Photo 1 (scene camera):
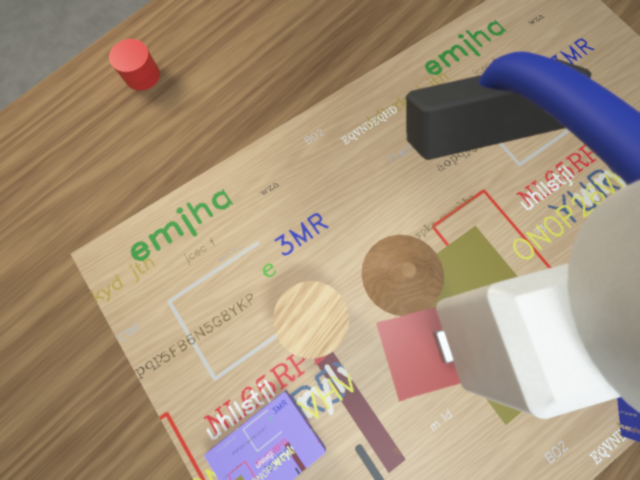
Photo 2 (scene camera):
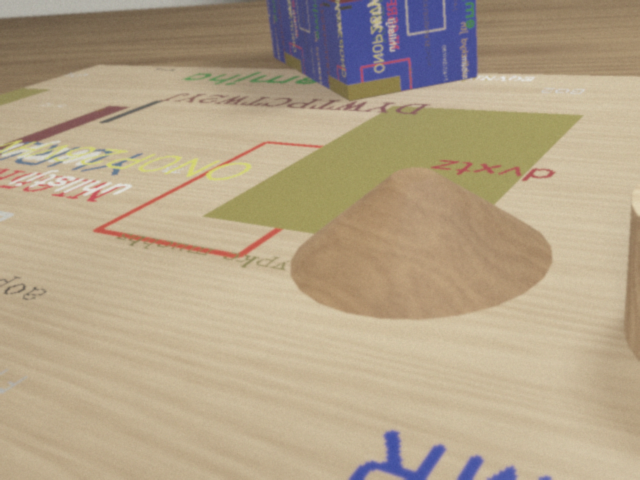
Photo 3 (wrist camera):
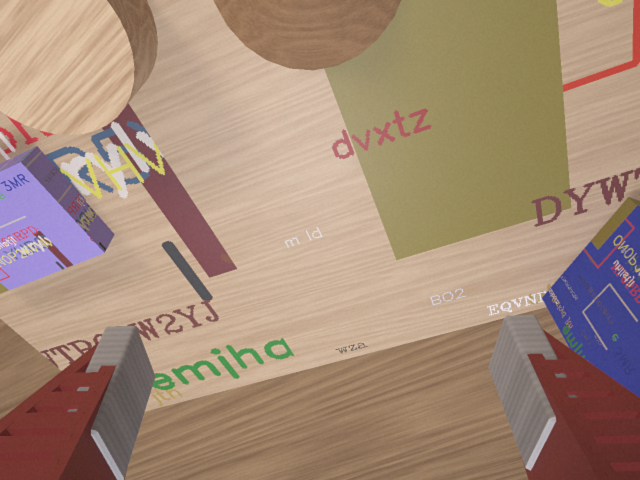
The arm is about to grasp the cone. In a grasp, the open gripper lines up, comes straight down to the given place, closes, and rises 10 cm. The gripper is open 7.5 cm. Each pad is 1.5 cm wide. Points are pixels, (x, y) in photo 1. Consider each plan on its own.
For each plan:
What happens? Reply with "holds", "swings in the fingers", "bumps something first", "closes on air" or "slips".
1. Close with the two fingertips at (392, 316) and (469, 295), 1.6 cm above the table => closes on air
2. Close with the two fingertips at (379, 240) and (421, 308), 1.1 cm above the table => slips
